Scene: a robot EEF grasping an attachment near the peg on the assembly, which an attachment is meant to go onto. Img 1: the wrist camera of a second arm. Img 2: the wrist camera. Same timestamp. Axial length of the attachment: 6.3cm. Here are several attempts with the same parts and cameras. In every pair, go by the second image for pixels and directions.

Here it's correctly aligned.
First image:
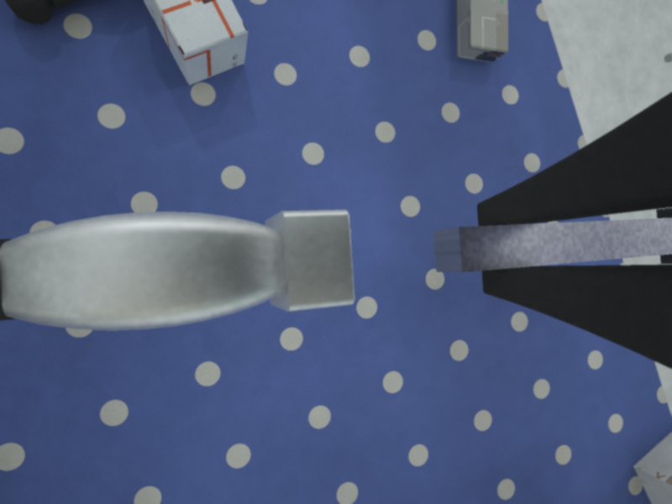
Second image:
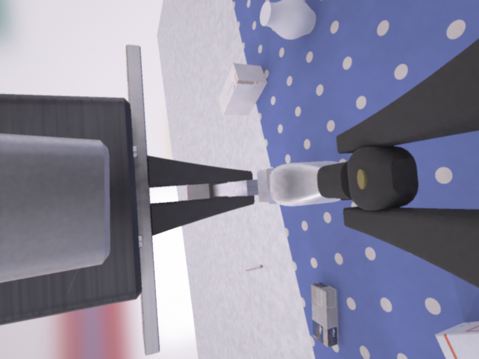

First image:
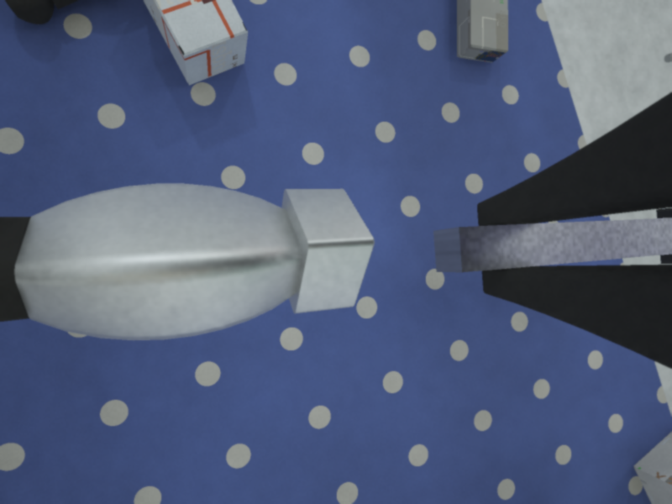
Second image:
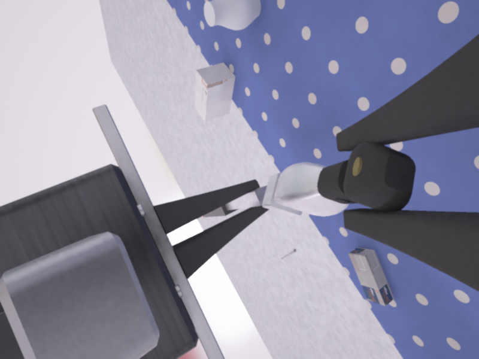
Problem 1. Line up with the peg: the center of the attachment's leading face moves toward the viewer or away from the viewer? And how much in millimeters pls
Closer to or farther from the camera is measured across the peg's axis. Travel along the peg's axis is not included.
0 mm
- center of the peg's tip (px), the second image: [264, 195]
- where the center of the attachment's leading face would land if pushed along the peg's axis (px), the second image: [264, 198]

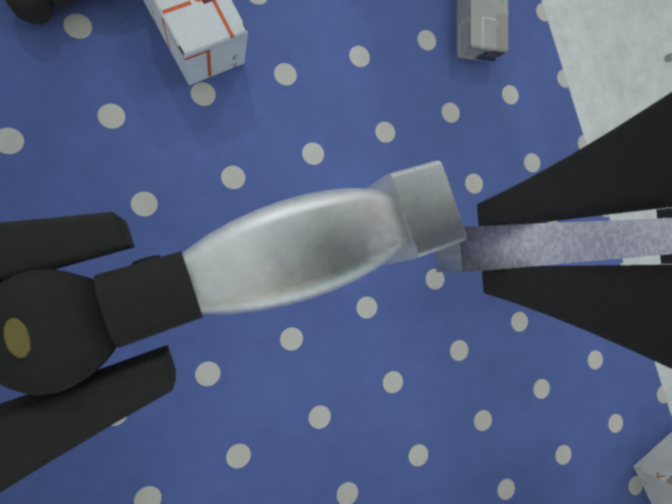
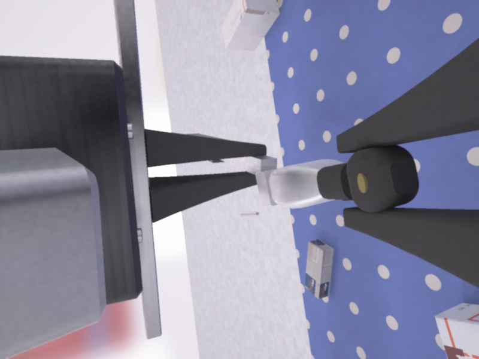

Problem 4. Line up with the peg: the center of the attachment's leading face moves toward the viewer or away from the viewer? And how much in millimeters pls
4 mm toward

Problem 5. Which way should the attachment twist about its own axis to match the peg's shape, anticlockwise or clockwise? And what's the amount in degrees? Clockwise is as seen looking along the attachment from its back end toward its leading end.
4.9° clockwise
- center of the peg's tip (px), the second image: [269, 167]
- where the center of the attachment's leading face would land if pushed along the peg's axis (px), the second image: [270, 185]
